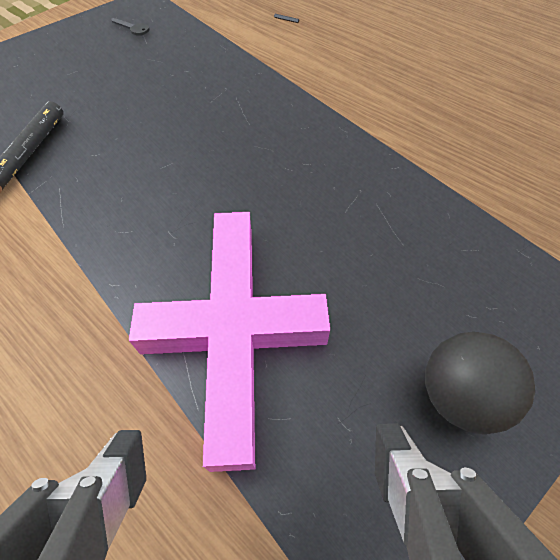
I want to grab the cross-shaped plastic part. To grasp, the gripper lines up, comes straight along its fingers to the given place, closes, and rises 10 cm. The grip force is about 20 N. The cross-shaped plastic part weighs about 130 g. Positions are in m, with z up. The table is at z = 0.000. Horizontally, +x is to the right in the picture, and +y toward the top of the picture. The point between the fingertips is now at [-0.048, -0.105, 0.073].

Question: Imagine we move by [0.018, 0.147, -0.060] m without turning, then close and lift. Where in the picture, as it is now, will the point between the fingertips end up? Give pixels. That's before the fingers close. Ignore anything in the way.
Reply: [295, 243]

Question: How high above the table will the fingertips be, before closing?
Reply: 0.013 m

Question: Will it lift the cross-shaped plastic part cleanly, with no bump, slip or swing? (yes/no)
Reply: no

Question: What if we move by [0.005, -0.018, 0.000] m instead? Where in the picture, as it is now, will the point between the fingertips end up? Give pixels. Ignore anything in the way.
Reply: [270, 504]

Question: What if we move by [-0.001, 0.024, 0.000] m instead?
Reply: [259, 392]

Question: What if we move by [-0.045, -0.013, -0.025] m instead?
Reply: [156, 495]
